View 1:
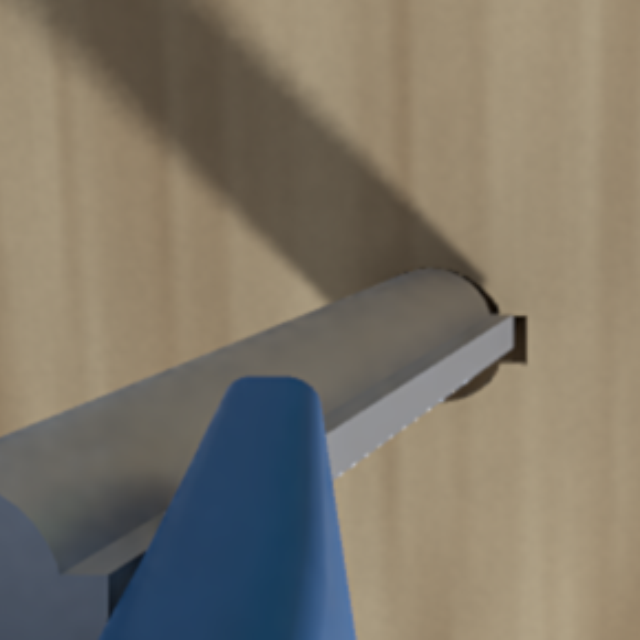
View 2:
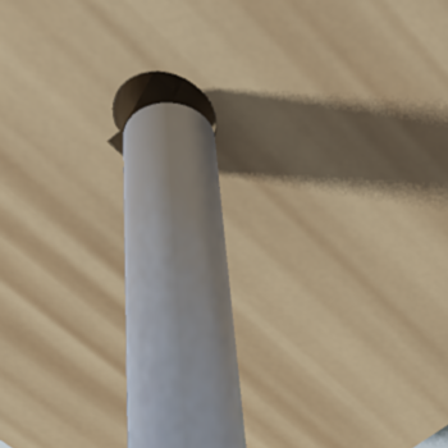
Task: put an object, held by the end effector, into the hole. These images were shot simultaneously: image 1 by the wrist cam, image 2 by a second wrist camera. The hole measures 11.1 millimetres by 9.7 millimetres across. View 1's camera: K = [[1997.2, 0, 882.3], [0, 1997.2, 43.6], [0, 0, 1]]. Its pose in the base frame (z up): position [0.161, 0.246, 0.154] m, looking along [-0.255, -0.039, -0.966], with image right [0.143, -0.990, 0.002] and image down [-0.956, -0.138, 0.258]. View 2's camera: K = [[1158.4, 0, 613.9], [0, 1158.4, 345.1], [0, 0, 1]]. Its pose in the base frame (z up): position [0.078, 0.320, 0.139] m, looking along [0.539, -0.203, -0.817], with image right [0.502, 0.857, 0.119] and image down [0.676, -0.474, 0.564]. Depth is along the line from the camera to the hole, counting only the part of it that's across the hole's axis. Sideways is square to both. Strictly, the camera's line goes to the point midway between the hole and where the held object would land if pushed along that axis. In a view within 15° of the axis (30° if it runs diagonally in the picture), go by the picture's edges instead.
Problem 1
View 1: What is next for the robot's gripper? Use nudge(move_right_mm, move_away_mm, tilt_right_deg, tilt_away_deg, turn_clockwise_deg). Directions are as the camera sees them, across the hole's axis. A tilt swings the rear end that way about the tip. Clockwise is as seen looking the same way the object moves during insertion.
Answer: nudge(0.5, 1.3, 8, 14, 3)
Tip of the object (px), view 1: (429, 331)
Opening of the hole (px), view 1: (434, 335)
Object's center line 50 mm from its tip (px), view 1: (168, 477)
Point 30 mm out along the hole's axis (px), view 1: (316, 556)
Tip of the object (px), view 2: (169, 139)
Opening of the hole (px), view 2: (165, 118)
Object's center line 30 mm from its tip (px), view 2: (182, 354)
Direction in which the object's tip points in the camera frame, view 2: [-0.28, -0.71, 0.64]
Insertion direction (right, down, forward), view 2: [-0.12, -0.56, 0.82]
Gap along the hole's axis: 2.4 mm
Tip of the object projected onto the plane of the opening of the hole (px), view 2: (174, 128)
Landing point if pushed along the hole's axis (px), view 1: (437, 317)
